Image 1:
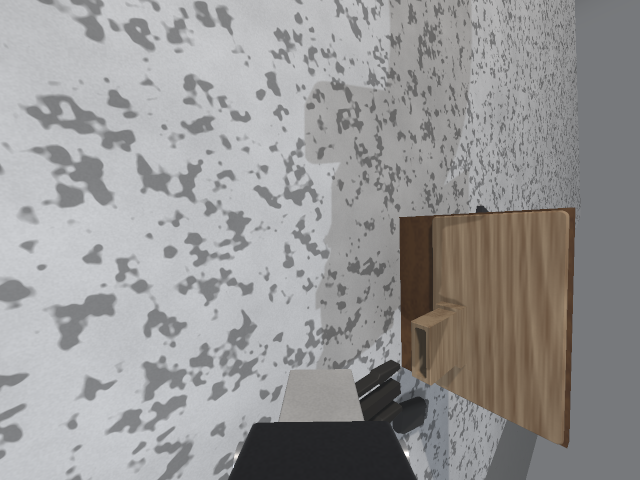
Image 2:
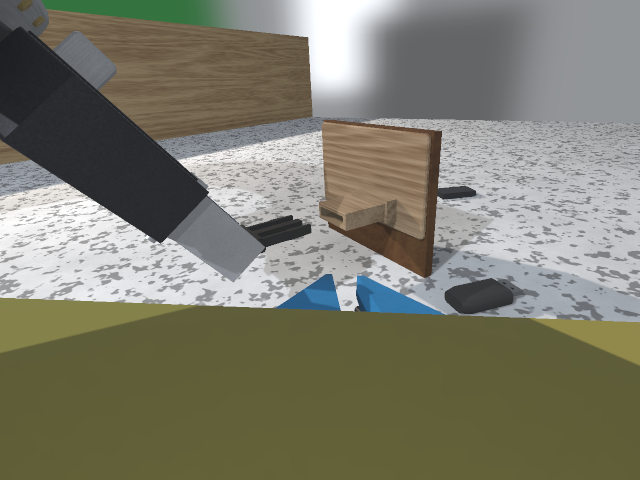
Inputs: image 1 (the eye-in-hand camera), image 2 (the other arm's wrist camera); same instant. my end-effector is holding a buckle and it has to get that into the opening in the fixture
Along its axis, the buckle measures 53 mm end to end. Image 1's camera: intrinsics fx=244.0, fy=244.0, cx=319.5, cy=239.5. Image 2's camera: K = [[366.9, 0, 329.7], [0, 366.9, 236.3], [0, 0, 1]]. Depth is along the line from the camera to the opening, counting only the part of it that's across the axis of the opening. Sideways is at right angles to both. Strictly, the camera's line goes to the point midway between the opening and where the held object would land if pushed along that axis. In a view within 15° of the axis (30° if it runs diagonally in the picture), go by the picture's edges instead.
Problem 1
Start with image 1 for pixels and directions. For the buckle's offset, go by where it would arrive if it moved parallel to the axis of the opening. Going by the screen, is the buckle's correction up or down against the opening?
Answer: The correction is up on the screen.

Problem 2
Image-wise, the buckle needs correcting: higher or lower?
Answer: Higher

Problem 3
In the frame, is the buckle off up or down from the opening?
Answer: down

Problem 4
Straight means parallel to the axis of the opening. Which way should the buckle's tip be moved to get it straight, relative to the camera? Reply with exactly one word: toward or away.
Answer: away

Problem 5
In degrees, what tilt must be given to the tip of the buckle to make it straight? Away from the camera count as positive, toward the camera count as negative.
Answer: +3°

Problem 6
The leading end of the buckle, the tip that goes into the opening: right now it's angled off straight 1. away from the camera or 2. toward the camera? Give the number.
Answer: 2
